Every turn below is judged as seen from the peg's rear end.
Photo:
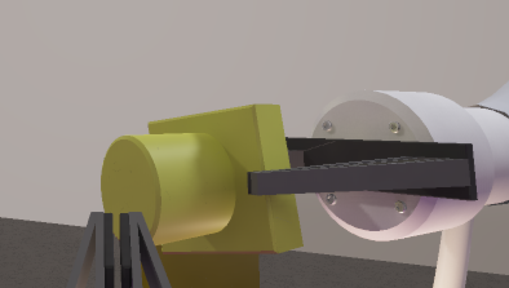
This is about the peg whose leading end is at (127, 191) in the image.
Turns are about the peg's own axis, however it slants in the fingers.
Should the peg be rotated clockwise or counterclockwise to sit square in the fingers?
Counterclockwise
